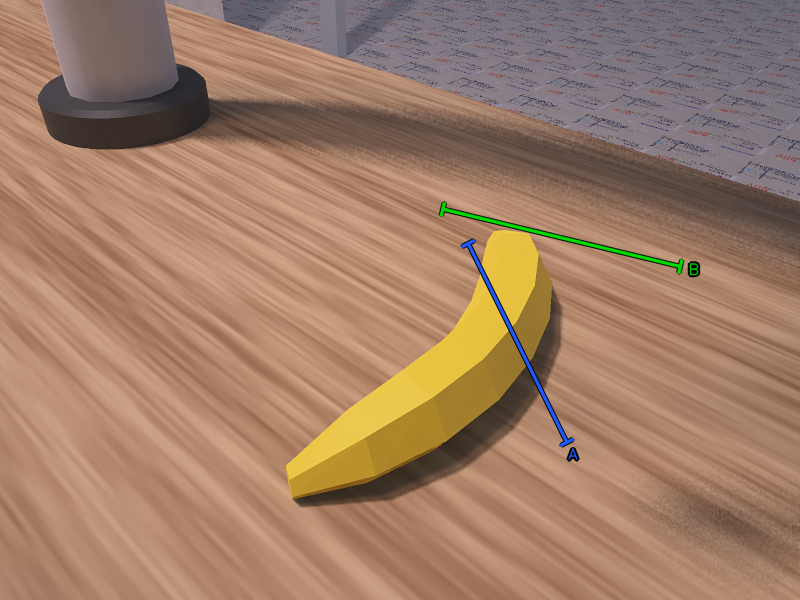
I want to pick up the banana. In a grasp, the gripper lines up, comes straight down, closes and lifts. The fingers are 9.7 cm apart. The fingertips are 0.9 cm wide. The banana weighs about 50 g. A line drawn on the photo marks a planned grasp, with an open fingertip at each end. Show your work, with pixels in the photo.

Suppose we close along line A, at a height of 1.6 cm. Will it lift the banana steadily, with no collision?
Open fingertips: (468, 243) and (566, 442)
Way in: clear.
The fingers overlap it by 0.7 cm from their tips.
They meet a corner or a slope.
That's too steep for friction to hold.
Answer: No
